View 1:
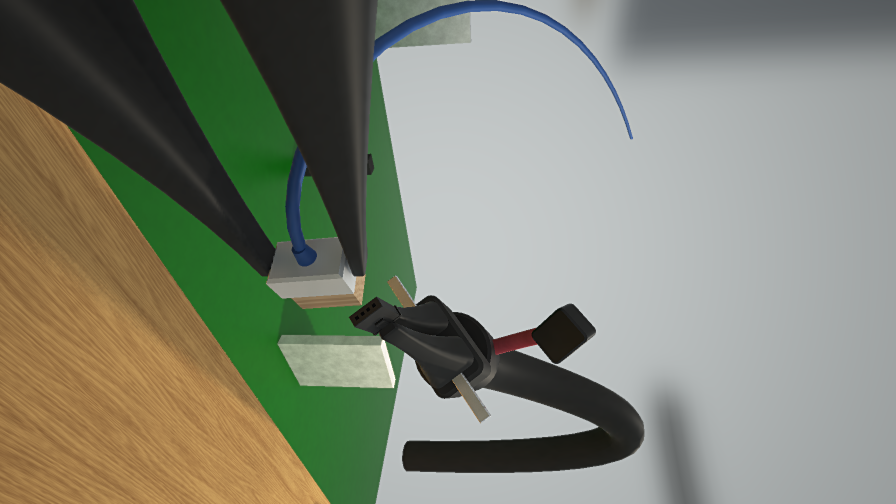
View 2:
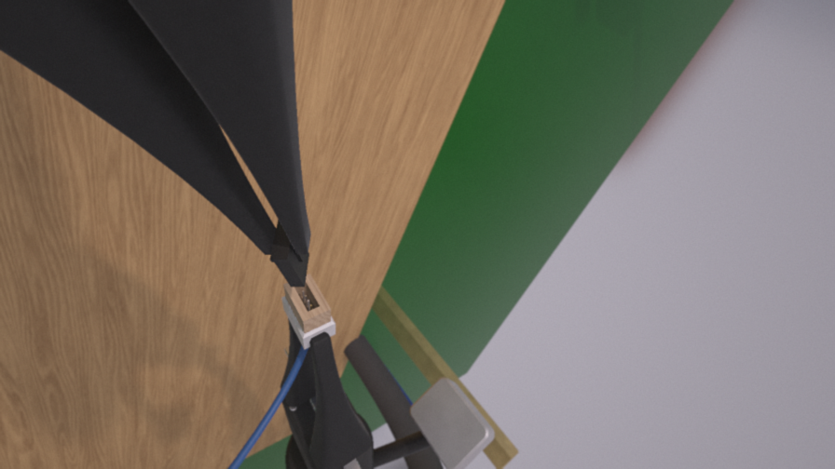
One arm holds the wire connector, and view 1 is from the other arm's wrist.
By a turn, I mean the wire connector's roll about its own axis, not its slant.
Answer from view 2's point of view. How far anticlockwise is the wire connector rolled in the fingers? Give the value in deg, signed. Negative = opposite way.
0.0
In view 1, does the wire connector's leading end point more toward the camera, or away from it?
toward
